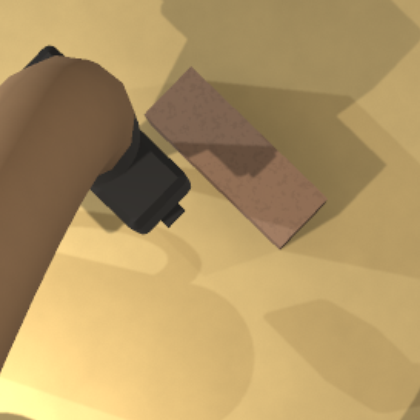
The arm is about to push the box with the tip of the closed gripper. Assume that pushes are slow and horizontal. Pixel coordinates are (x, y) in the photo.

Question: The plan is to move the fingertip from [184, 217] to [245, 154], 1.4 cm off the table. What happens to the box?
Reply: It slides along with almost no turn.
